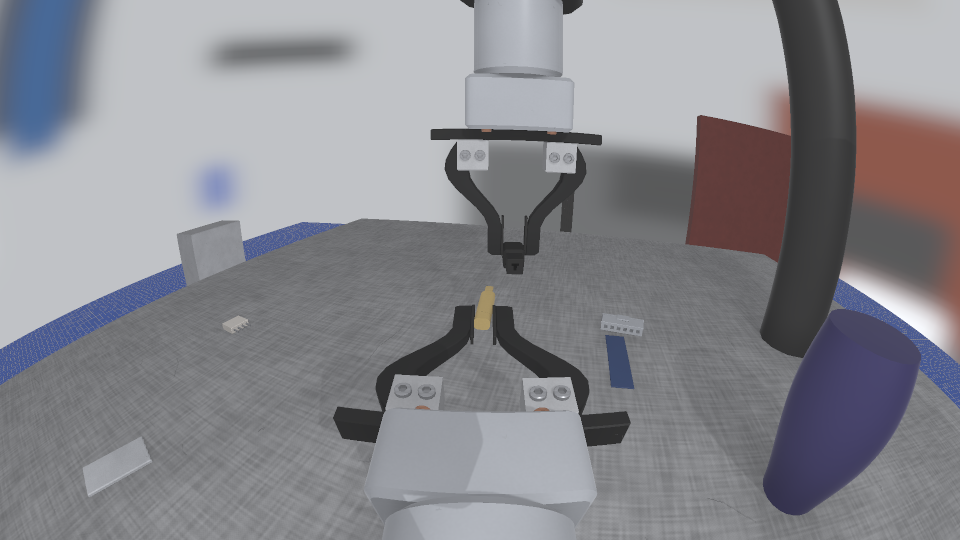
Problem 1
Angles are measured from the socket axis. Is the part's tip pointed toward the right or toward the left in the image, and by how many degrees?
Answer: Toward the right, 6°
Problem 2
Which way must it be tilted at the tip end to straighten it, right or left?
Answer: left
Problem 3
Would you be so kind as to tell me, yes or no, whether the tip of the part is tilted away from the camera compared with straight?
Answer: Yes
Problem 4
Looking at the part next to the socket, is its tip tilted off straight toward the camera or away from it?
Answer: Its tip is tilted off away from the camera.
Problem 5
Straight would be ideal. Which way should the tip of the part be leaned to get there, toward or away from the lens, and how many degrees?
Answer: Toward the lens, 3°
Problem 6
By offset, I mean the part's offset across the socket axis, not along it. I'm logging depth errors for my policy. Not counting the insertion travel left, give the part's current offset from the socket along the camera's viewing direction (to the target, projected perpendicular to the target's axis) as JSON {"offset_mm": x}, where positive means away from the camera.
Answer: {"offset_mm": 4.3}
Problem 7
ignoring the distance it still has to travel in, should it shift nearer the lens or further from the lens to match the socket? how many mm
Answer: nearer the lens, 4.3 mm
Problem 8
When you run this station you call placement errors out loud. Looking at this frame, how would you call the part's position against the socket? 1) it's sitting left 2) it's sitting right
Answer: 1
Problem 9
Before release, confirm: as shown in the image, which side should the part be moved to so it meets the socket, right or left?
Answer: Right
